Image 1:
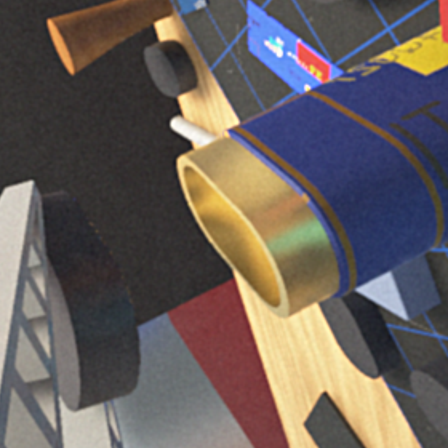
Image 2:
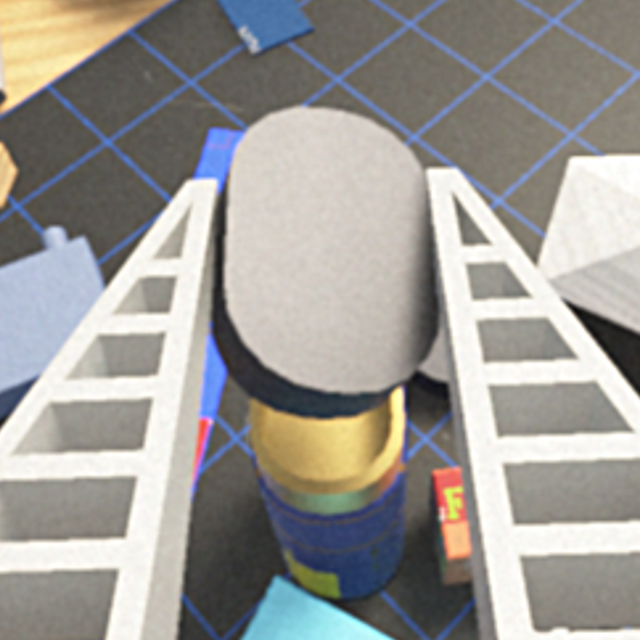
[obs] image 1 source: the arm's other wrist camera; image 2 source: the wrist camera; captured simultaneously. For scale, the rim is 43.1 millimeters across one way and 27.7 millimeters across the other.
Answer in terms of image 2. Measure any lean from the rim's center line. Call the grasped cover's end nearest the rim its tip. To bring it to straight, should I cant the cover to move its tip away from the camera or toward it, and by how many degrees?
Tip toward the camera, 5°
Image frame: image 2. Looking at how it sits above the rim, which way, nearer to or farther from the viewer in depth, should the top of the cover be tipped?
Away from the viewer
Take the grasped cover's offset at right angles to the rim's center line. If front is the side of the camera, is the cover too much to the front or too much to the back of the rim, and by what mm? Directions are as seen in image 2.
Too much to the back, 4.1 mm.
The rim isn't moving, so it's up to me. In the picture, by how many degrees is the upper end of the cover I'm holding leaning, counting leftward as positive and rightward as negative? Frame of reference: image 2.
-19°
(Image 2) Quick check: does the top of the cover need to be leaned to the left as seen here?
Yes.
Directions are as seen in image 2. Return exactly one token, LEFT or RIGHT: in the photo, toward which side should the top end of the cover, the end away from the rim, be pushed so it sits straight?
LEFT
